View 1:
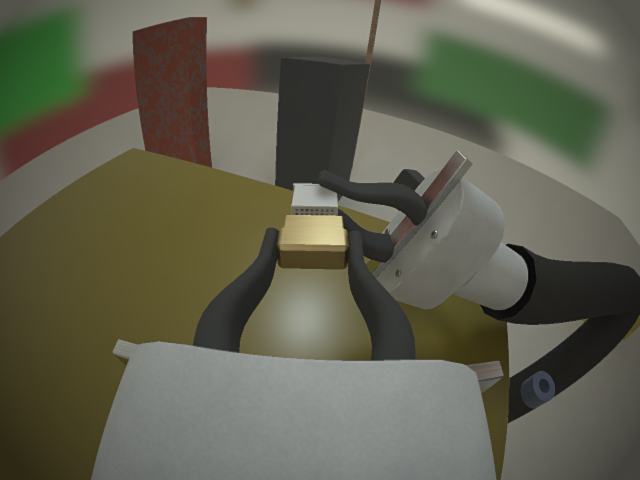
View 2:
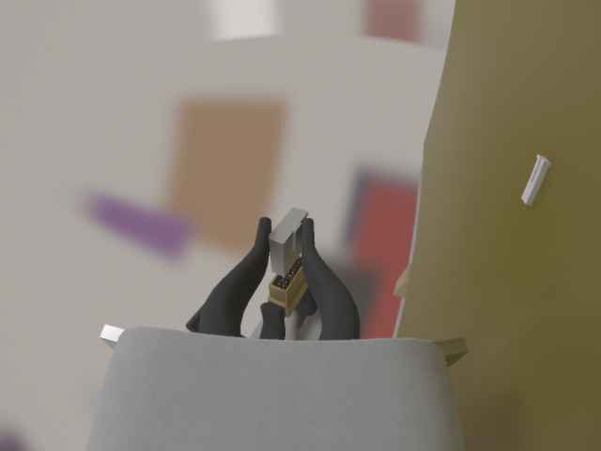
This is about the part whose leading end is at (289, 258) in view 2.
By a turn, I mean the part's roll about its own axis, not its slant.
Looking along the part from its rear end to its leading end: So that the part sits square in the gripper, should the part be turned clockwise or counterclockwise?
Counterclockwise
